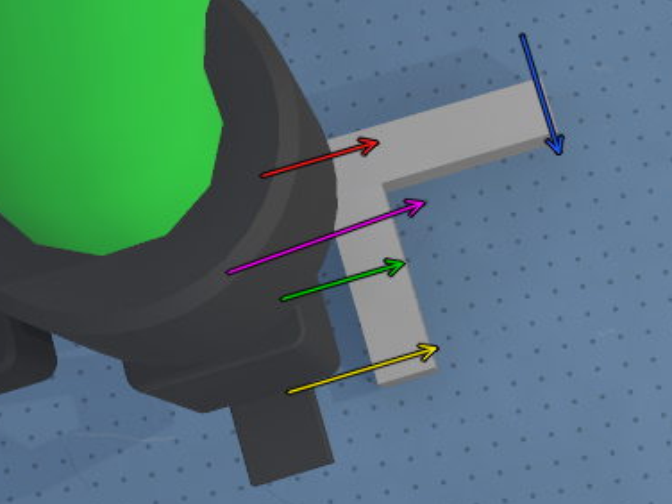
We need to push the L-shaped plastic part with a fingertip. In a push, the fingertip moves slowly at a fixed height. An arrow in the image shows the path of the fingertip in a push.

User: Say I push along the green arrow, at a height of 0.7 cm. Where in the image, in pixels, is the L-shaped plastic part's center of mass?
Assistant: (411, 206)

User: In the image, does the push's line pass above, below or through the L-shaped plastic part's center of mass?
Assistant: Below it

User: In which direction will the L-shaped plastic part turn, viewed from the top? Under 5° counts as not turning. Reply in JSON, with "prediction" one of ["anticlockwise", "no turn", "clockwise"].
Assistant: {"prediction": "anticlockwise"}
